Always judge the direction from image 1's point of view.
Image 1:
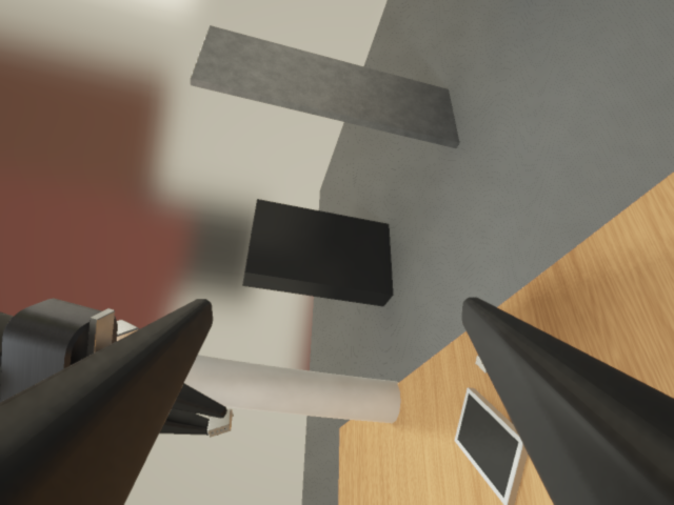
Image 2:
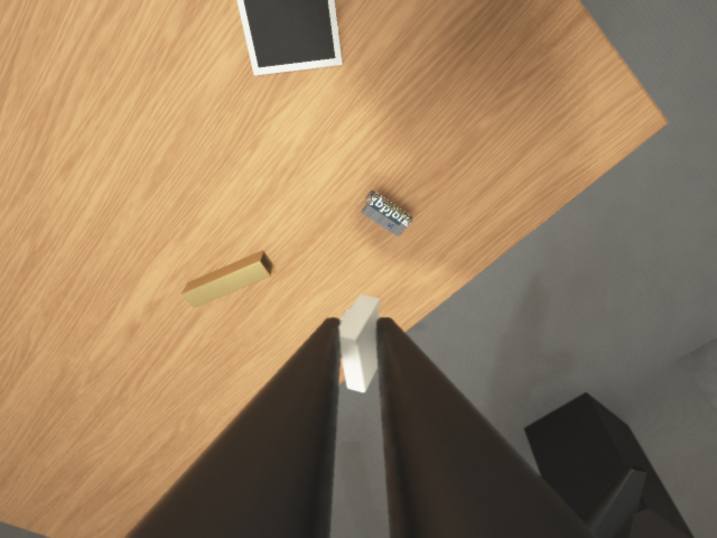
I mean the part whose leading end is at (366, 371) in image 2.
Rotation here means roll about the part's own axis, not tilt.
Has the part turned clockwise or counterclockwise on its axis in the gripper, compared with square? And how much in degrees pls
Counterclockwise, 24 degrees
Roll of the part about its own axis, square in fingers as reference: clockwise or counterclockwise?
Counterclockwise
